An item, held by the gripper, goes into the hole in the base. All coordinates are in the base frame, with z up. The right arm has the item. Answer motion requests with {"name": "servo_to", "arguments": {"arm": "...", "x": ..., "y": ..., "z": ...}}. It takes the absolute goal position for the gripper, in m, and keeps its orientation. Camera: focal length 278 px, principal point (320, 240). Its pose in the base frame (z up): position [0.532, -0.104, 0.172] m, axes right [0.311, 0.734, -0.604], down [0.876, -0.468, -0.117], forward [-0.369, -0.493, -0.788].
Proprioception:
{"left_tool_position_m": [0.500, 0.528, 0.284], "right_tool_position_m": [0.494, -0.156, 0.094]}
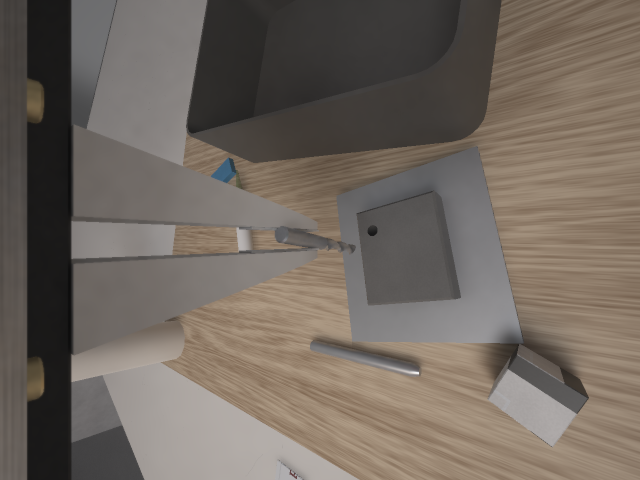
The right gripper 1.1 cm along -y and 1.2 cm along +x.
{"name": "servo_to", "arguments": {"arm": "right", "x": 0.506, "y": -0.167, "z": 0.094}}

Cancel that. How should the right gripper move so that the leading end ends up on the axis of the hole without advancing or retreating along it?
{"name": "servo_to", "arguments": {"arm": "right", "x": 0.478, "y": -0.155, "z": 0.094}}
